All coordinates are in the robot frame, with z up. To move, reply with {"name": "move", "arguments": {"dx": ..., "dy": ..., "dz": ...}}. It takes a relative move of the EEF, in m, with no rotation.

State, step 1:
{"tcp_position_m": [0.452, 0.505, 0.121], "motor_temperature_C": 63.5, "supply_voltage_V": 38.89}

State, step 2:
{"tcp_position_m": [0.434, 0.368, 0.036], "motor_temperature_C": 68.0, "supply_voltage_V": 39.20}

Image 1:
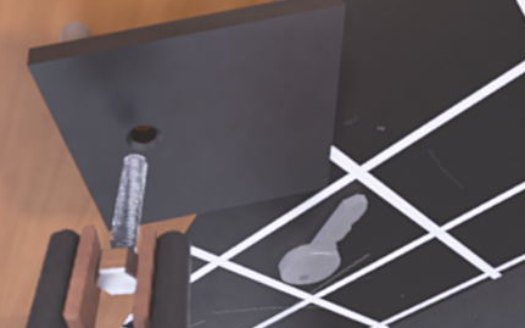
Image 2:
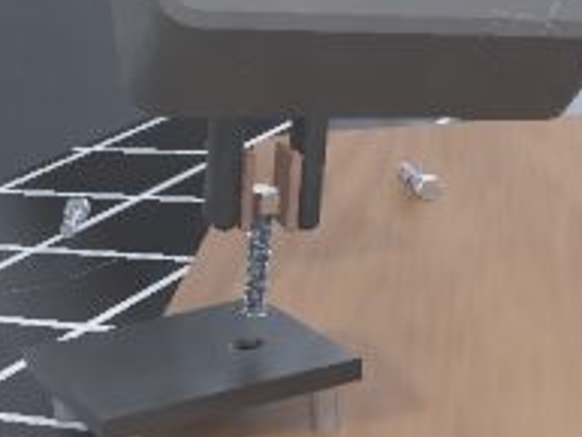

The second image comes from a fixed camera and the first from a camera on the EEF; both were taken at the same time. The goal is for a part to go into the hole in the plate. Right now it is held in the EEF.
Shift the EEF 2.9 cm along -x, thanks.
{"name": "move", "arguments": {"dx": -0.029, "dy": 0.000, "dz": 0.000}}

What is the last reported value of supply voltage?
39.20 V
